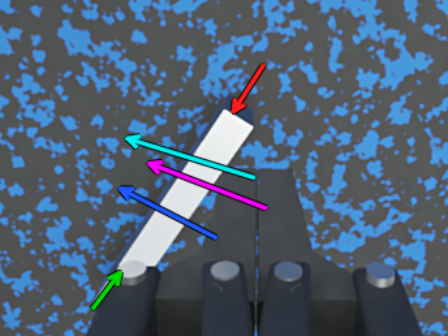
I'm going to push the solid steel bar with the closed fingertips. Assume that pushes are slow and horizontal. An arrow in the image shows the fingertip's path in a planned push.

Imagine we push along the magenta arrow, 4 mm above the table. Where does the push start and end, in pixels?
From [265, 208] to [149, 163]

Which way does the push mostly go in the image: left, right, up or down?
left

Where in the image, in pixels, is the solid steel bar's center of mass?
[171, 208]

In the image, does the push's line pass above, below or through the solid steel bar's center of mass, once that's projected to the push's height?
Above it

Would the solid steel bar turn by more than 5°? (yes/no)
yes
